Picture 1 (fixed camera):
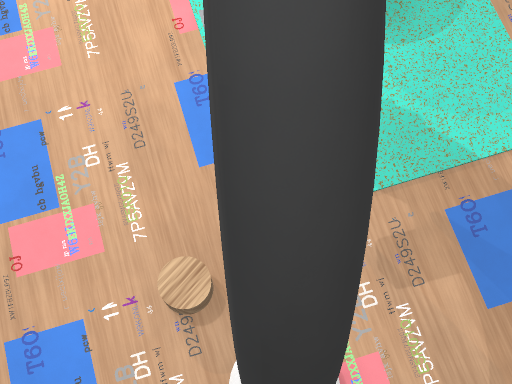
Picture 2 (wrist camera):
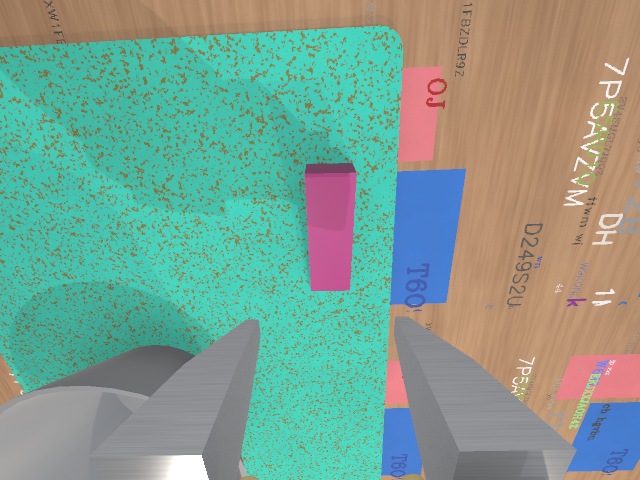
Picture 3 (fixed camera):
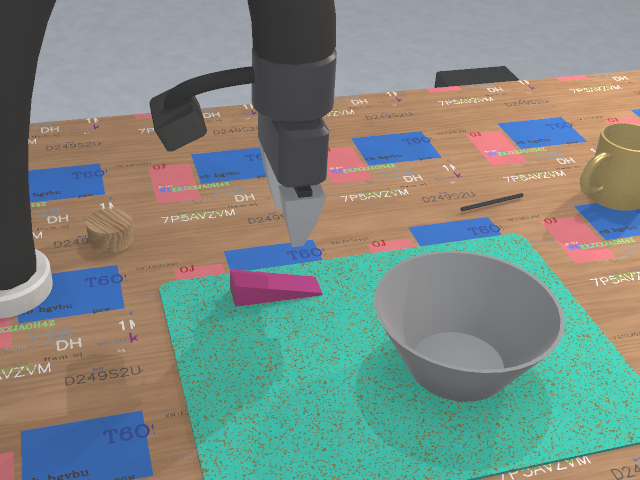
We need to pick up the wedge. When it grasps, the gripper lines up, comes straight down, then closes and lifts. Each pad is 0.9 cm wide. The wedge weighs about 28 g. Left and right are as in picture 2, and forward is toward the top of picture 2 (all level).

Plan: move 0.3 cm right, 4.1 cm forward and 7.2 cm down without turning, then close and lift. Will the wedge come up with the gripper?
Yes

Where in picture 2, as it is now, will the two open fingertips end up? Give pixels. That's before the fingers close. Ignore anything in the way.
(280, 186) and (380, 184)

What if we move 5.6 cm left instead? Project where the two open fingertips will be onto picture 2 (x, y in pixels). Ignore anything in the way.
(129, 327) and (262, 324)

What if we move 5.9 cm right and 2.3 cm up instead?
(411, 370) and (571, 367)
